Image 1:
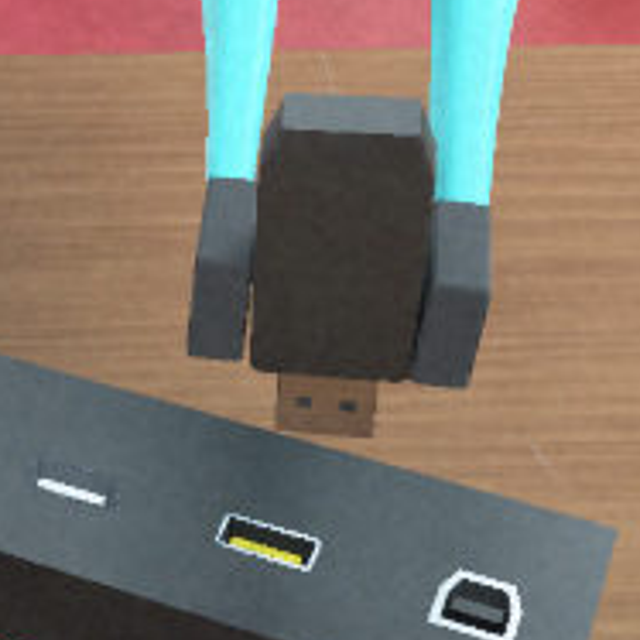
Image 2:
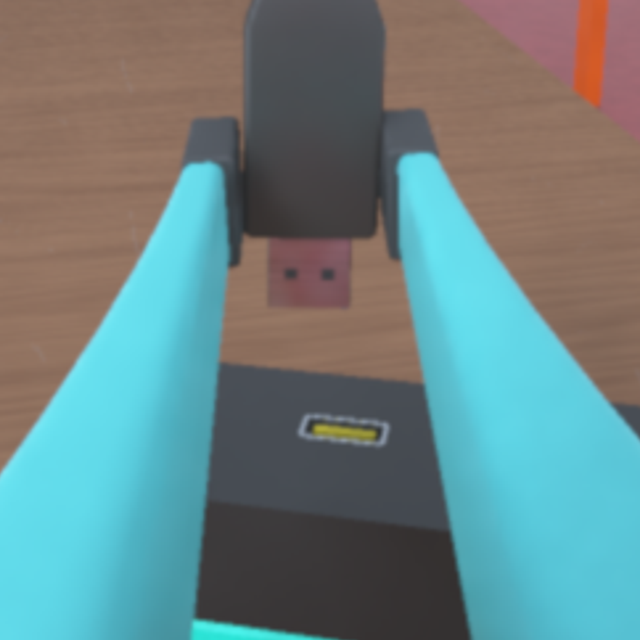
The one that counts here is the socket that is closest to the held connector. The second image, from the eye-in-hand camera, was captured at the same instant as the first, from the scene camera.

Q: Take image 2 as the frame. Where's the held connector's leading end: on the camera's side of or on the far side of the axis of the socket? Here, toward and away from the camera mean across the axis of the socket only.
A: Camera's side
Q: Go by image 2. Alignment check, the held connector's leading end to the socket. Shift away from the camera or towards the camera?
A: Away
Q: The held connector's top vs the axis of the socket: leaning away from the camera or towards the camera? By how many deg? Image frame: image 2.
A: 0 degrees
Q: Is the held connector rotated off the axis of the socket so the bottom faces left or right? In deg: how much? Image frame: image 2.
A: Left, 2 degrees
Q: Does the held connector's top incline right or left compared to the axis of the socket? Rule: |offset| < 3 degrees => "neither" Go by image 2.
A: neither
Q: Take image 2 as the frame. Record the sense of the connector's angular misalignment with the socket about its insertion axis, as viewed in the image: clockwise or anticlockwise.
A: anticlockwise
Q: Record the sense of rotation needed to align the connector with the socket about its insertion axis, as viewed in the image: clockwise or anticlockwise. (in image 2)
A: clockwise
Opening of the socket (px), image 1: (267, 541)
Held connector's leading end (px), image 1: (324, 423)
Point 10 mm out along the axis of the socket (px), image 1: (273, 492)
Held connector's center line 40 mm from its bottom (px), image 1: (346, 172)
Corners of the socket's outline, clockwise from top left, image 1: (229, 516), (317, 542), (307, 568), (218, 541)
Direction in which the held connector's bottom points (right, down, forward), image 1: [0.10, 0.70, 0.71]
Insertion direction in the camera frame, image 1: [0.06, 0.70, 0.71]
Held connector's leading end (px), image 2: (308, 301)
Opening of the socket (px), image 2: (343, 430)
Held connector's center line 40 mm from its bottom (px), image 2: (314, 37)
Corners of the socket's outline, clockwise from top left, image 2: (308, 416), (385, 425), (380, 443), (301, 434)
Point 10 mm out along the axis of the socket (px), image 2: (343, 374)
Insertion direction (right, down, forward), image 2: [0.01, 0.94, 0.34]
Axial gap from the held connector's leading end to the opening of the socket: 23 mm
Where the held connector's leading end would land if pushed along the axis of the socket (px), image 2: (310, 434)
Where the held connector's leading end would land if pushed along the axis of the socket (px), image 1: (307, 541)
